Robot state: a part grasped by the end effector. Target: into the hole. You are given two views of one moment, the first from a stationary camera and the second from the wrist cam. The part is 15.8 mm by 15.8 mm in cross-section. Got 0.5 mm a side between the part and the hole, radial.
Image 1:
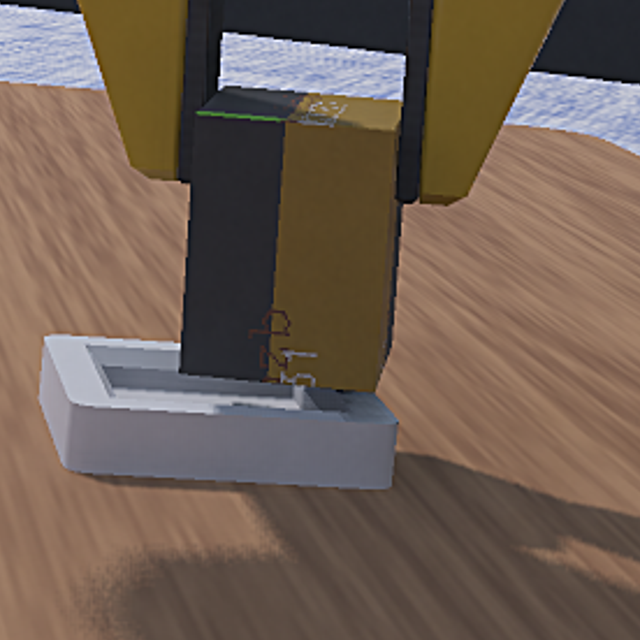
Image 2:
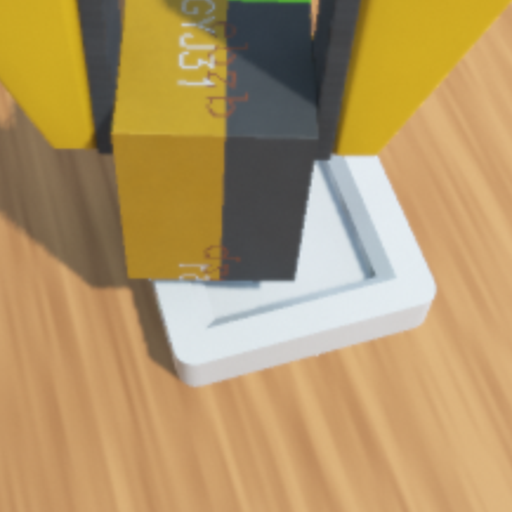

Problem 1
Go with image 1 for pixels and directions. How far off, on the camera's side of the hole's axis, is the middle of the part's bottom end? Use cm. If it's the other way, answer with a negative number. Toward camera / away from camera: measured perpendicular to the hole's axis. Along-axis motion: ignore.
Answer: 0.0

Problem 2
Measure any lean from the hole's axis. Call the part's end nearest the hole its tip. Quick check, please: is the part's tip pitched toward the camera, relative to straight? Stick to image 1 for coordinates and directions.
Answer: No

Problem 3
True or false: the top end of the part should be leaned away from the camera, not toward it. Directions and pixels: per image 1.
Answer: True

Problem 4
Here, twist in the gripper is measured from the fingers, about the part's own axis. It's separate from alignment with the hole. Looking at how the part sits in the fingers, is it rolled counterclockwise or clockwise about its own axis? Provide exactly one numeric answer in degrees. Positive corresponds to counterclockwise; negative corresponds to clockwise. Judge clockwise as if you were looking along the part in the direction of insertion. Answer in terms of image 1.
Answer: 0

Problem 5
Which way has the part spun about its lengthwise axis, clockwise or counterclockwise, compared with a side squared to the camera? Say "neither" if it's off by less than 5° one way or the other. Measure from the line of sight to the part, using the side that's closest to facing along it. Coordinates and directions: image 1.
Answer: clockwise

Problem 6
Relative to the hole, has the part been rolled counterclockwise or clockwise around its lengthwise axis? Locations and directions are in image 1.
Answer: clockwise

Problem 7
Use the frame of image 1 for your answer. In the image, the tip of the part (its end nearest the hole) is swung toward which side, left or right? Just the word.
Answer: right

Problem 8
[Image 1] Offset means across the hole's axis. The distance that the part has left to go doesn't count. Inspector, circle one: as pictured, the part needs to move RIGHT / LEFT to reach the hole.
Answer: Left

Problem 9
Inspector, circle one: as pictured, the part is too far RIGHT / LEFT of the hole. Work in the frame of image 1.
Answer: Right
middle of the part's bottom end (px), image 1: (288, 360)
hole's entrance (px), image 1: (214, 377)
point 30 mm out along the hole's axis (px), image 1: (251, 17)
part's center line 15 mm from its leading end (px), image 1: (301, 182)
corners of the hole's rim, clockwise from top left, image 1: (102, 349), (296, 361), (333, 407), (125, 394)
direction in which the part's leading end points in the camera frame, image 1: [-0.07, 0.98, 0.19]
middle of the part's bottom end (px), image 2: (213, 213)
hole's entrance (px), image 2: (271, 221)
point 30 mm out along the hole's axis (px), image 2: (286, 5)
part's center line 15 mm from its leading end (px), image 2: (215, 112)
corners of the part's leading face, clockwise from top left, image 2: (138, 149), (290, 153), (294, 283), (128, 279)
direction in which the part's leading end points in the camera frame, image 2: [-0.04, 0.54, 0.84]
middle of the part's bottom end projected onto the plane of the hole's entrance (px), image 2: (213, 224)
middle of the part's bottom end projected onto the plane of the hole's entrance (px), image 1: (286, 385)
